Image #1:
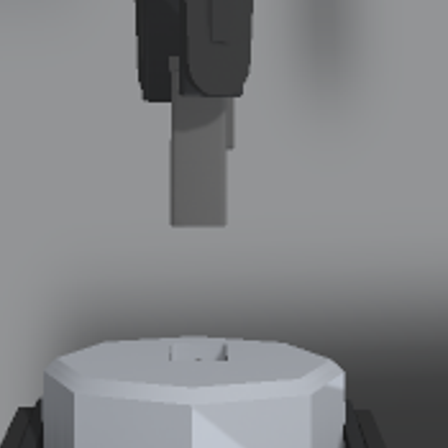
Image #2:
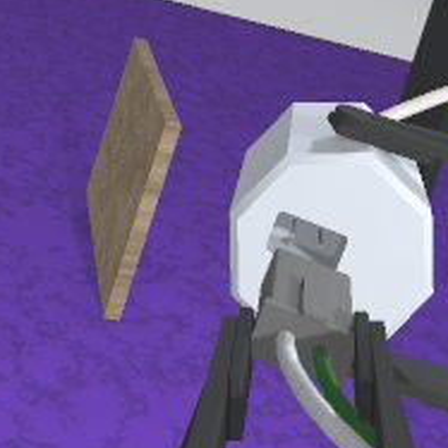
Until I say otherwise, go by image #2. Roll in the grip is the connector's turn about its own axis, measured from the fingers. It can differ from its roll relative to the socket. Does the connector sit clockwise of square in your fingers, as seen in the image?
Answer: Yes
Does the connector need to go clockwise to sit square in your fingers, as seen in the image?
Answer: No
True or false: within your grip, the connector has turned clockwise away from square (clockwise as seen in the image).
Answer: True
